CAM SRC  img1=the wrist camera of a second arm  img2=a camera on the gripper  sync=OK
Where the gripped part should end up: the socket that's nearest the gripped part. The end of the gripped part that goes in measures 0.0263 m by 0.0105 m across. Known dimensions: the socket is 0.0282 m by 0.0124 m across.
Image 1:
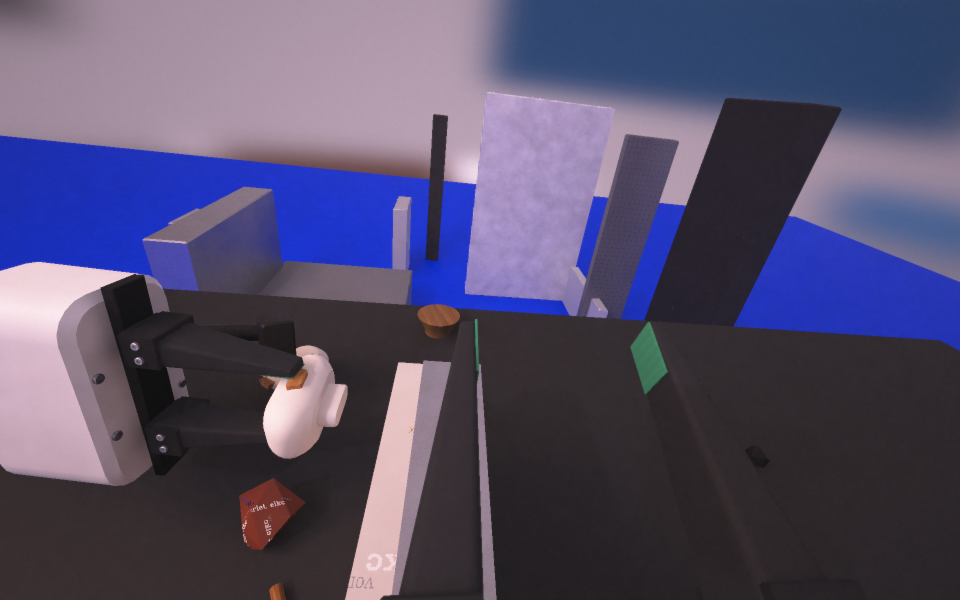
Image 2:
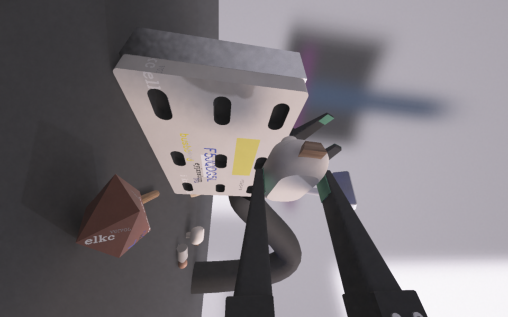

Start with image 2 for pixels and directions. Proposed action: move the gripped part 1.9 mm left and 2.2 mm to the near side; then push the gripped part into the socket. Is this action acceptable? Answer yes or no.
No. Roll the gripped part 4 degrees counterclockwise, as seen from its rear end. Then make that move, and push it straight in.

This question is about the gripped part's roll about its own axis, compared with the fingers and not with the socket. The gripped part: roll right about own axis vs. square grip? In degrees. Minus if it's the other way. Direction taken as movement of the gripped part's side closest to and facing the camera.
8

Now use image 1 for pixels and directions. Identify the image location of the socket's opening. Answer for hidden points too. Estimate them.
[392, 409]

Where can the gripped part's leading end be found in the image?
[341, 405]

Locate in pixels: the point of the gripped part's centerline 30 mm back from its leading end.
[283, 401]

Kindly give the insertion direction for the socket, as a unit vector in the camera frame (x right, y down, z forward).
[0.99, 0.08, 0.09]

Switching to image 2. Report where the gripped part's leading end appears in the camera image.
[284, 147]

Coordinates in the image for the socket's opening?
[278, 117]

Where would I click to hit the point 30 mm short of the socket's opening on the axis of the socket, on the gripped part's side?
[282, 150]

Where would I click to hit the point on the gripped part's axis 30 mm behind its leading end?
[290, 187]

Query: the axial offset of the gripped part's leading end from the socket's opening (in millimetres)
26.5 mm

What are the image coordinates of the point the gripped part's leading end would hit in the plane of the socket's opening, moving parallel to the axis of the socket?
[280, 119]

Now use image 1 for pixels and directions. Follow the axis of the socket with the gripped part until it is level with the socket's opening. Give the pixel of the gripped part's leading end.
[391, 407]
